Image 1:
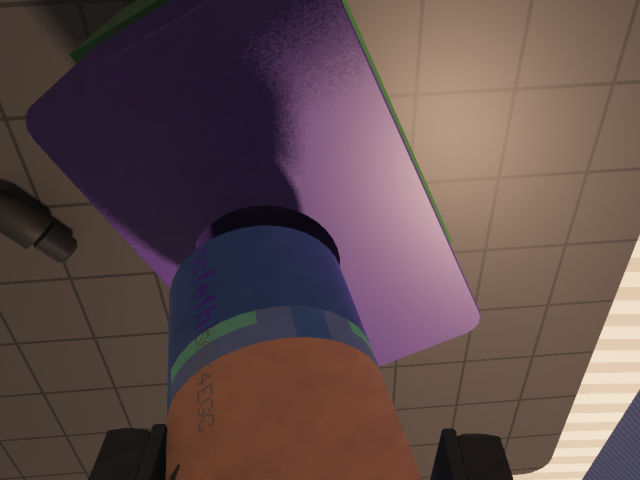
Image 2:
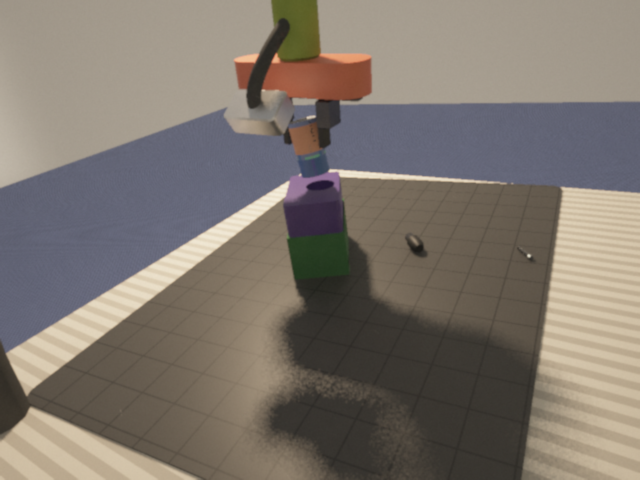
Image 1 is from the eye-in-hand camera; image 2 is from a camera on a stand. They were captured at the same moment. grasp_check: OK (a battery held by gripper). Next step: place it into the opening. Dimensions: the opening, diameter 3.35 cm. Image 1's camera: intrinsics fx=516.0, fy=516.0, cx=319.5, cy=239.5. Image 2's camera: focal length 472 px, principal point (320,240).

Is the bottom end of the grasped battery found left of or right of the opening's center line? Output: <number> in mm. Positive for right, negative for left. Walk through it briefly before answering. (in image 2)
Tip at (315,173), opening at (320,185)
Gap along the axis ≈ 16.9 mm
Pushed straight in, it lands at (317,187)
Its miss has a component of 2.6 px left
Scale that way ≈ 0.87 px/mm
Offset = 2.6 / 0.87 = 3.0 mm
Final answer: -3.0
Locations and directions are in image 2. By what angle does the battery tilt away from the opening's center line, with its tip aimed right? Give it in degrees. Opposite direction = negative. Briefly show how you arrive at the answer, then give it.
Tip at (315,173)
50 mm back along its center line: (304,129)
If it were straight, that would be at (309,129)
The difference has a component of 5.0 px left
At about 0.92 px/mm, that's 5.0 / 0.92 = 5.4 mm
Its rear end leans asin(5.4 / 50) = 6° that way, so its tip points right
Final answer: 6
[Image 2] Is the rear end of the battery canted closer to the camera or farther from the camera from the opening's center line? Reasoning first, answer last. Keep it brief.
If it were straight, the battery would be seen about 71° from end-on
It's seen about 78° from end-on
Its rear end leans 78 - 71 = 7° farther from the camera, so its tip points closer to the camera
Final answer: farther
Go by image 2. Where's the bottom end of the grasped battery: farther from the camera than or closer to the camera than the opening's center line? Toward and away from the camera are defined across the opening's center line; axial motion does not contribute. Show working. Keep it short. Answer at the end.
Image 2: tip at (315,173), opening at (320,185)
Image 1: tip at (258,295), opening at (266,268)
Let g be the gap along the axis, d the offset away from image 2's camera, and s the offset to the right in image 2
s ≈ -3.0 mm
In image 2 it looks 13.7 mm out along the axis: 0.94 g + 0.34 d = 13.7
In image 1 it looks -1.4 mm across the axis (right is positive): 0.6 d - 0.8 s = -1.4
Solving: g = 16.9 mm, d = -6.3 mm
Final answer: closer
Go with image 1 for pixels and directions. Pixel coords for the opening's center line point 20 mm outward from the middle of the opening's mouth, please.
(264,332)
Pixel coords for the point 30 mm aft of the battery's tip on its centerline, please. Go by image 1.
(283,433)
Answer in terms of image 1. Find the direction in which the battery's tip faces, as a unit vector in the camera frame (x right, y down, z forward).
[-0.21, -0.59, 0.78]
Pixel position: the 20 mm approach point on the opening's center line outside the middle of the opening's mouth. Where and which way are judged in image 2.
(318,168)
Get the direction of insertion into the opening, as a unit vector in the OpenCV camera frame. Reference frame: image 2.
[0.13, 0.88, 0.45]
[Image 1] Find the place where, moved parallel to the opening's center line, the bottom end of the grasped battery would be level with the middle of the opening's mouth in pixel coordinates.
(261,243)
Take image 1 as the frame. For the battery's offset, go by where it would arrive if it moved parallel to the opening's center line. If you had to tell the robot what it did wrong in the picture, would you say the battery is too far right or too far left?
I'd say it's too far left.
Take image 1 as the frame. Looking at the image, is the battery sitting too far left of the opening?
Yes
